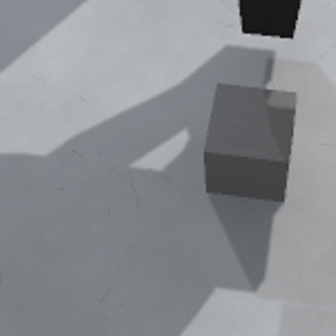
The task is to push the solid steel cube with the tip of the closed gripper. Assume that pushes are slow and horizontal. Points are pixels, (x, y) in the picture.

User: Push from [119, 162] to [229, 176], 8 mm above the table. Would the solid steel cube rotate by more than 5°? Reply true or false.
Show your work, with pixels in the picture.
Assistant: In the picture, it goes mostly right.
The center of mass is at [251, 143]. Projected to the push's height, it's at [250, 151].
The push's line passes below the center of mass.
Pushing right, below the center of mass, turns it counterclockwise.
Answer: true
